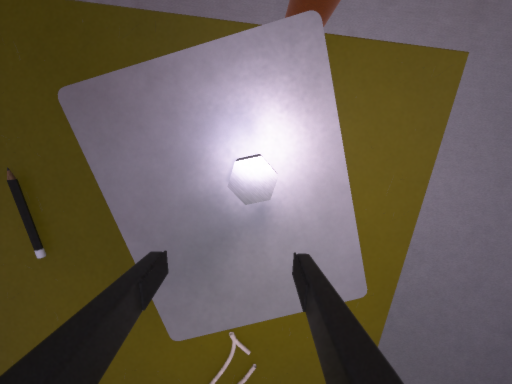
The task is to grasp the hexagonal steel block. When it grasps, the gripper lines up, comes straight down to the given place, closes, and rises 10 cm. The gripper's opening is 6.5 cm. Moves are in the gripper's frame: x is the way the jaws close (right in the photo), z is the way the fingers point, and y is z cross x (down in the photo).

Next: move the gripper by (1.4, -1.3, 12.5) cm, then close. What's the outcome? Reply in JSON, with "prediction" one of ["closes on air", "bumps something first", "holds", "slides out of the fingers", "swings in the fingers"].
{"prediction": "holds"}

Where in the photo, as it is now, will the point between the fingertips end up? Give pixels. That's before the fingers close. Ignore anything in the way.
(254, 186)

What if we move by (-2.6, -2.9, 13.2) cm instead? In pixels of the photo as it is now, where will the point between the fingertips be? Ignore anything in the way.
(219, 169)

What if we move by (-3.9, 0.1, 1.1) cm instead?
(163, 252)
